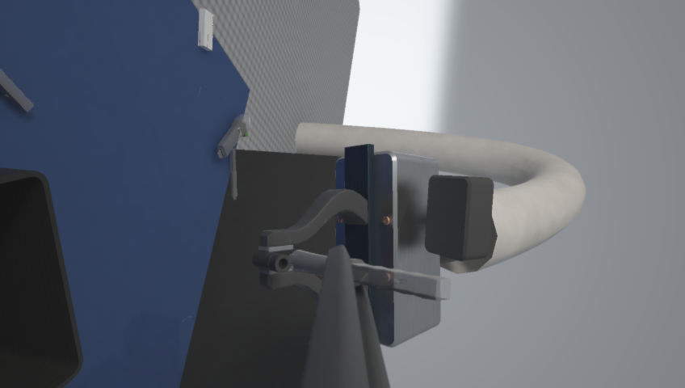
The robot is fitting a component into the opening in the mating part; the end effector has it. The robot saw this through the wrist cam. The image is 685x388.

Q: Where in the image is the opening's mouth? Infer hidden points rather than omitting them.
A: x=283, y=263
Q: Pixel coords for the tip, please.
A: x=291, y=259
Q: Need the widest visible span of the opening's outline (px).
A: 11
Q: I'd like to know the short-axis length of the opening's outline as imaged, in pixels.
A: 9
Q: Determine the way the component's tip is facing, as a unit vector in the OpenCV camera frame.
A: [-0.66, 0.02, 0.75]
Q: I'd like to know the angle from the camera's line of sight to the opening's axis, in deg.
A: 32
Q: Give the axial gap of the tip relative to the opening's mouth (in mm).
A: 23.6
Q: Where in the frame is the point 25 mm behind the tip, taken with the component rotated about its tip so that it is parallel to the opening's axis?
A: x=330, y=266
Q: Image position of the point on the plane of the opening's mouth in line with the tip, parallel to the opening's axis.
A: x=262, y=254
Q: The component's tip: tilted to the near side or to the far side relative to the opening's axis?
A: near side
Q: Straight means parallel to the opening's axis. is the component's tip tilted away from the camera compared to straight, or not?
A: no
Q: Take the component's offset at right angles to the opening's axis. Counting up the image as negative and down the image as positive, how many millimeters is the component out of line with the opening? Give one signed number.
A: -2.4 mm
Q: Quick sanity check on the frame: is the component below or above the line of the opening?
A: Above
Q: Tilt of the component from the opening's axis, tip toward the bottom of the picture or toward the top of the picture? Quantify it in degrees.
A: 0°
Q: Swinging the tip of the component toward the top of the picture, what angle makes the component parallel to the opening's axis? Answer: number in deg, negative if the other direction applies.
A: 0
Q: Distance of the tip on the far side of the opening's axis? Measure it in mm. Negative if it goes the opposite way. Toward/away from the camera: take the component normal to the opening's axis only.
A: -11.3
